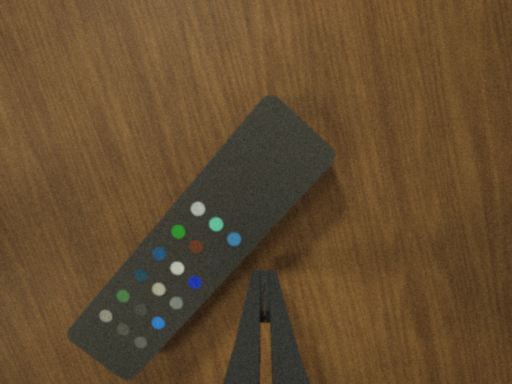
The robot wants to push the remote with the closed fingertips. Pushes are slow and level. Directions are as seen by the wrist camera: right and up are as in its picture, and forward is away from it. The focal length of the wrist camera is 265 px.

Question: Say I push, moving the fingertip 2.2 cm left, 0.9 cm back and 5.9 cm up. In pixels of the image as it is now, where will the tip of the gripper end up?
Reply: [222, 168]

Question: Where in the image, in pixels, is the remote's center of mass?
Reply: [196, 245]

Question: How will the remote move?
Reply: It slides, and turns counterclockwise by about 25° (seen from above).

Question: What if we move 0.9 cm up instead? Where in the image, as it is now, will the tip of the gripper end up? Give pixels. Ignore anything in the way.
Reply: [265, 258]
